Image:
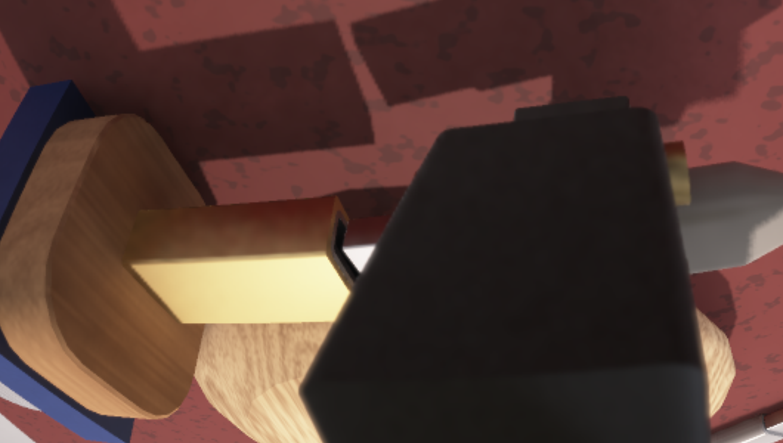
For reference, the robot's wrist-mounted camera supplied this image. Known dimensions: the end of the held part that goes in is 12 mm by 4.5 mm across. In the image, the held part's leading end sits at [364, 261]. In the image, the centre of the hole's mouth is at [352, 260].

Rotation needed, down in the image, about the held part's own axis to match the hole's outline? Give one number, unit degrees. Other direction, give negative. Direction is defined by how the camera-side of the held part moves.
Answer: 1.8
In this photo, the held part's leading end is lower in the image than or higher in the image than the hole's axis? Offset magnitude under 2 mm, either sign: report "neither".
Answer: neither
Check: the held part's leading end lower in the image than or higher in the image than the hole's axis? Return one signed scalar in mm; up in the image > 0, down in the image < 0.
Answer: -0.2
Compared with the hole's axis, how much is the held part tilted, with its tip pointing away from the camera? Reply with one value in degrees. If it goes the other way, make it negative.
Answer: 7.3
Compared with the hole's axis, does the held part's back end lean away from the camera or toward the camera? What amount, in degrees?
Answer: 7.3° toward
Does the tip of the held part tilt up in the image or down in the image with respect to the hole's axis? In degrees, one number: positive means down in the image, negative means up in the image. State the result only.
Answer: 1.4
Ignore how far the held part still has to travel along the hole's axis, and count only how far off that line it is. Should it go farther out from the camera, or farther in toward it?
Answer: Farther out from the camera, 2.5 mm.
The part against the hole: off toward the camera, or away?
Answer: toward the camera
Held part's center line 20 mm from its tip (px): [519, 245]
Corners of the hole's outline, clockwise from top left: [338, 215], [368, 269], [365, 302], [333, 249]
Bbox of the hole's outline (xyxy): [333, 215, 368, 302]
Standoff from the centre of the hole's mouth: 2.5 mm
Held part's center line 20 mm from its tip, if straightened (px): [523, 249]
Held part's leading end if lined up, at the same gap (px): [370, 259]
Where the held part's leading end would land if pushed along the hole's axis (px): [345, 262]
